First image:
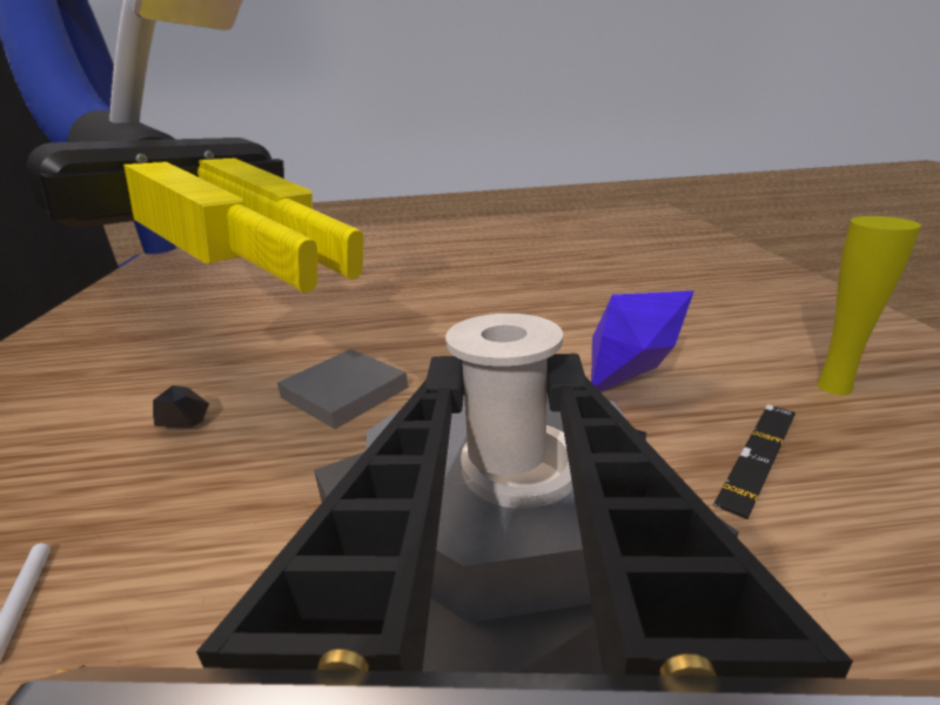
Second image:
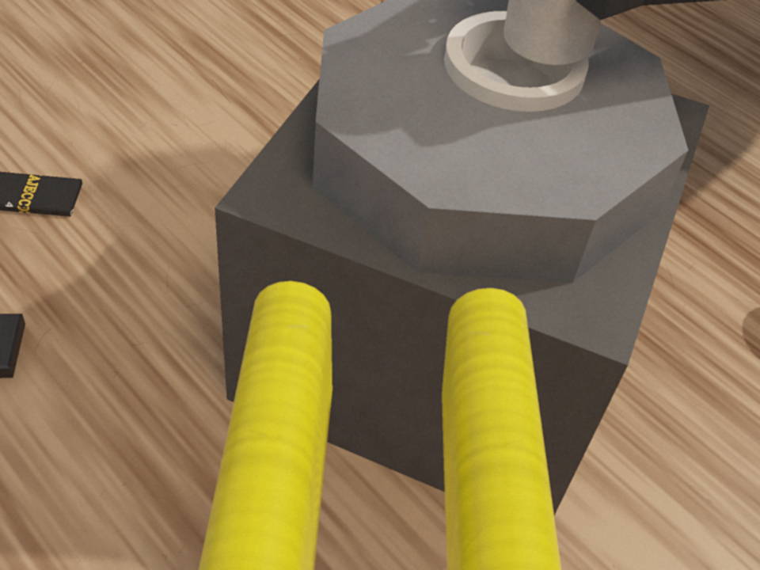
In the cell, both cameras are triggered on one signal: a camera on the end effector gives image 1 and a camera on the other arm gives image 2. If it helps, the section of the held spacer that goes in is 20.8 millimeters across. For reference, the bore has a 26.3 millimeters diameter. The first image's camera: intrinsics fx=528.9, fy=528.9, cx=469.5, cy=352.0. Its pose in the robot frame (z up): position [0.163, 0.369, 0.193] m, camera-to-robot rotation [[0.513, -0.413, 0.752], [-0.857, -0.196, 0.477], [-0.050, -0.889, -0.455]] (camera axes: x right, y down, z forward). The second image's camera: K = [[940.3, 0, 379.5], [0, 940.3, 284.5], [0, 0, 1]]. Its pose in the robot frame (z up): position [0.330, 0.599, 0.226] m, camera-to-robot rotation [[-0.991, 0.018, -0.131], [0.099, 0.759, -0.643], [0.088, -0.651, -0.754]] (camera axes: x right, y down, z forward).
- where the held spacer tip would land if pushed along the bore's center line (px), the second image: x=544, y=55
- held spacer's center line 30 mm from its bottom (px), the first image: x=504, y=347
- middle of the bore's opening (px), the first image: x=520, y=455
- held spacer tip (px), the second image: x=549, y=36
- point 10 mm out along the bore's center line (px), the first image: x=520, y=425
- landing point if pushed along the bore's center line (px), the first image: x=507, y=466
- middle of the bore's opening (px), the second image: x=517, y=52

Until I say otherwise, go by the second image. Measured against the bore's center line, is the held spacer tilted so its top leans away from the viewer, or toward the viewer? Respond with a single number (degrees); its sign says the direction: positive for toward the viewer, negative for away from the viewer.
2
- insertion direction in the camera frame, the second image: [-0.09, 0.65, 0.75]
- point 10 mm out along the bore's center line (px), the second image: x=526, y=14
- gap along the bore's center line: 5.2 mm
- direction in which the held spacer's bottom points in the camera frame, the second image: [-0.04, 0.63, 0.78]
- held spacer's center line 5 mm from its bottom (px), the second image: x=553, y=17
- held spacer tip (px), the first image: x=506, y=451

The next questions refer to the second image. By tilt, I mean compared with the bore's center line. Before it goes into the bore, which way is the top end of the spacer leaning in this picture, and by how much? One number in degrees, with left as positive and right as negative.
2°

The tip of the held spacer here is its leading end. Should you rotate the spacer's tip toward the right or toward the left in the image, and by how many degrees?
Toward the left, 2°

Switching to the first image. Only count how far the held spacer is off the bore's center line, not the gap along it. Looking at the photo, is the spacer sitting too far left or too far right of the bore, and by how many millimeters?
Too far left, 3.7 mm
